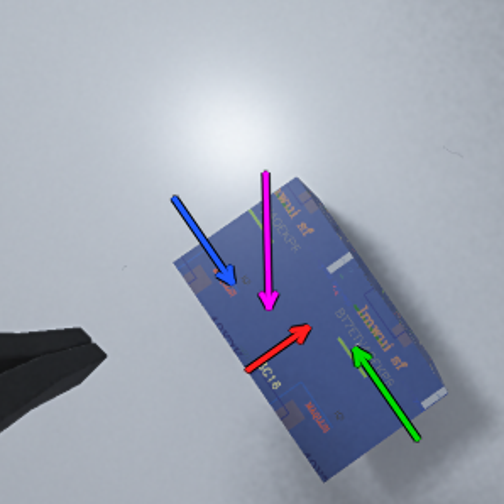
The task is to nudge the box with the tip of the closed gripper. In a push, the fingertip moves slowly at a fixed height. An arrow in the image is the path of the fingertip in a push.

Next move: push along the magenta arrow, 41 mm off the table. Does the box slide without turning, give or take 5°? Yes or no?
No

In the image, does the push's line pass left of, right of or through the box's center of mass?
Left of it

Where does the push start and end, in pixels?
From [265, 173] to [268, 307]
